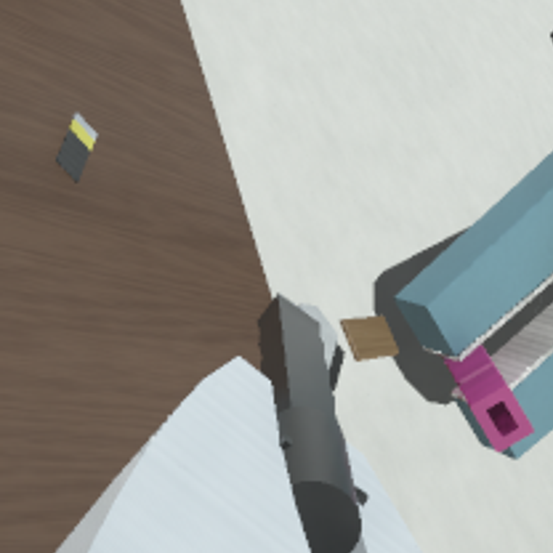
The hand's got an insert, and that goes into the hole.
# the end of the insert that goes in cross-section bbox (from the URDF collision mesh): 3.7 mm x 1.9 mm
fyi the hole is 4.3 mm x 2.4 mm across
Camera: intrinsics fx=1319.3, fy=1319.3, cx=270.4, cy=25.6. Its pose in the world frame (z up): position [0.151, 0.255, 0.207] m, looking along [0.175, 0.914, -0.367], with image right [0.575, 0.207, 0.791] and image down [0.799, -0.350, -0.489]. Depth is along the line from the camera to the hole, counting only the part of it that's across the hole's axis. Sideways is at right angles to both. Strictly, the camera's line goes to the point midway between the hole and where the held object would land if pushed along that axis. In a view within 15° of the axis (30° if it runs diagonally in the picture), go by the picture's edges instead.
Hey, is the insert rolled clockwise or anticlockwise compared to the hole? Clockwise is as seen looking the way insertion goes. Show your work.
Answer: Across its leading end, its midline runs from (273, 298) to (299, 315)
Matched to the hole, that would run from (278, 293) to (294, 319)
So it's rolled about 24° anticlockwise
Final answer: Anticlockwise

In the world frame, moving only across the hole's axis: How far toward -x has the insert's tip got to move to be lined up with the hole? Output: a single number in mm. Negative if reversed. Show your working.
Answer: Move to the right ≈ 18.0 mm, along [0.19, 0.35, 0.92]
Move away from the viewer ≈ 25.2 mm, along [0.98, -0.07, -0.18]
x: 18.0 × 0.19 + 25.2 × 0.98 = 28.1 mm
Final answer: -28.1

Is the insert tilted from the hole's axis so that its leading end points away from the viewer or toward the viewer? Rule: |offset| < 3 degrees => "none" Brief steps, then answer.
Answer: If it were straight, the insert would be seen about 22° from end-on
It's seen about 20° from end-on
Its back end leans 22 - 20 = 2° toward the viewer, so its leading end points away from the viewer
Final answer: none

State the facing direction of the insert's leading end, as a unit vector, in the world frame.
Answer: [0.04, 0.95, -0.32]

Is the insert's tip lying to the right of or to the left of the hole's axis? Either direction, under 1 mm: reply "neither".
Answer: Left

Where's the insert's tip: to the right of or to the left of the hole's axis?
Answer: Left

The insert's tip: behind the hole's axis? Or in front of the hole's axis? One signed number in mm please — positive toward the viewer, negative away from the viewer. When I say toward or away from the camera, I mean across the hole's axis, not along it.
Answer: +25.2

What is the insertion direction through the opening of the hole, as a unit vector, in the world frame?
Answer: [0.00, 0.93, -0.36]

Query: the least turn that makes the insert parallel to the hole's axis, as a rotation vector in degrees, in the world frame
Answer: [-2, 1, 2]
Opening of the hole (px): (502, 419)
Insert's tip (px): (286, 306)
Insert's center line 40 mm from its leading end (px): (307, 467)
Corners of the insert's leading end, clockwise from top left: (278, 291), (303, 309), (294, 321), (268, 304)
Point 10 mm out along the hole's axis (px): (525, 457)
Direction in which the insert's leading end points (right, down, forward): [-0.04, -0.14, 0.99]
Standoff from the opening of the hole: 0.8 mm
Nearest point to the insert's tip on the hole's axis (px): (504, 422)
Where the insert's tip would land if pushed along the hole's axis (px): (285, 304)
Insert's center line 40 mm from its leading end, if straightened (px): (332, 469)
